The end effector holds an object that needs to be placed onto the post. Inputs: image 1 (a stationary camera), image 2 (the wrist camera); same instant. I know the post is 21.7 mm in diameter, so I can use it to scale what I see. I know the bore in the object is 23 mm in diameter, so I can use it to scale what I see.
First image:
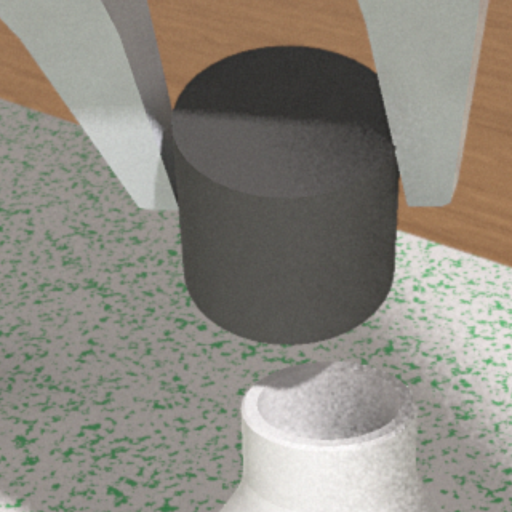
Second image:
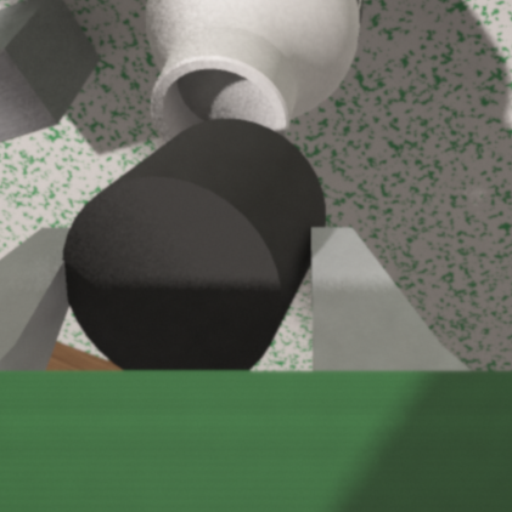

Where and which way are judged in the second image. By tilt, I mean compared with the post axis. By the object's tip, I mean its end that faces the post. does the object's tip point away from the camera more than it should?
yes

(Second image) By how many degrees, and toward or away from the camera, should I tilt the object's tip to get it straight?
17.0 degrees, toward the camera.

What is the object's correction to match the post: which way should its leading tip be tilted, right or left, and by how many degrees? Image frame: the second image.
Left, 11.9 degrees

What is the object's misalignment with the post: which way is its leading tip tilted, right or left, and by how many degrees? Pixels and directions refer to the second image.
Right, 11.9 degrees

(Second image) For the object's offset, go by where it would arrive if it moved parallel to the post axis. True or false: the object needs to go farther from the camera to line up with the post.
False

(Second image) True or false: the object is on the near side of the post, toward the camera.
False

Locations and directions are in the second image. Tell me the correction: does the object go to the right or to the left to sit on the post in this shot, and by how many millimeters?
To the left, 6.4 millimeters

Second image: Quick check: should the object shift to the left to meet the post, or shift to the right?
It should shift to the left.
